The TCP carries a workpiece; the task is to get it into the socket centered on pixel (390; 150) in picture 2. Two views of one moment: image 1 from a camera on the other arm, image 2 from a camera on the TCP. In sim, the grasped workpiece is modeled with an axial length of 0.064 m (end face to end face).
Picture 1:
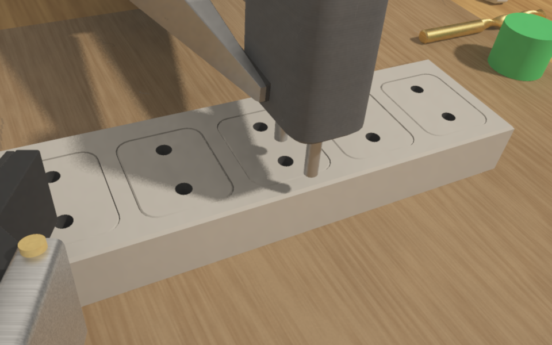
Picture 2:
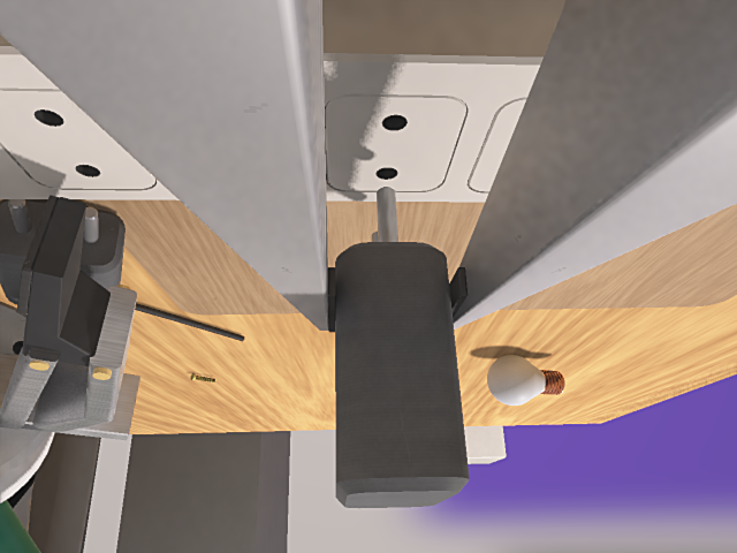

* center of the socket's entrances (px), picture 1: (272, 143)
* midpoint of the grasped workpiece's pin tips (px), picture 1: (295, 155)
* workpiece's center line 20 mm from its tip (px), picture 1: (300, 99)
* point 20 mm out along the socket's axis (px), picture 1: (278, 93)
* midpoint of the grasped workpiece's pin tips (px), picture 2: (382, 213)
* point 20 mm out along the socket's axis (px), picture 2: (394, 230)
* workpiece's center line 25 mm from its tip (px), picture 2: (387, 309)
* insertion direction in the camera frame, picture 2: [-0.02, -0.92, 0.39]
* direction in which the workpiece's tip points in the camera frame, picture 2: [-0.03, -0.89, 0.45]
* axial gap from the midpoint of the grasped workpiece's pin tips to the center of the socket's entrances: 7.5 mm
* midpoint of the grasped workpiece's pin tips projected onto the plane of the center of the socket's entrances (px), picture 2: (381, 187)
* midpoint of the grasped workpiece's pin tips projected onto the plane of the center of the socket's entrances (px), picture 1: (292, 173)
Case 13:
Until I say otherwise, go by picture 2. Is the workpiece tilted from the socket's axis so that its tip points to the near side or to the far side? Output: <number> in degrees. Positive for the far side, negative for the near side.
4
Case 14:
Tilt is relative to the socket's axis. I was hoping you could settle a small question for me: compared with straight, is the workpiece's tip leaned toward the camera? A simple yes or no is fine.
No
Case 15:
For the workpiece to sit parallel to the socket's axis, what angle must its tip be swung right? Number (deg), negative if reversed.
0
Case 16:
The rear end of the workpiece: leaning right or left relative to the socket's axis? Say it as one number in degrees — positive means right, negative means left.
0
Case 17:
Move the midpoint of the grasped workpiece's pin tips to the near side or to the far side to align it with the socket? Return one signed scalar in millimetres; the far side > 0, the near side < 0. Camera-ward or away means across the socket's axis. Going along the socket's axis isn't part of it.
-15.4
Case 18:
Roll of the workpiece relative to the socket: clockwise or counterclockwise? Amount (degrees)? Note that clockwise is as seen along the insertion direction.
0 deg
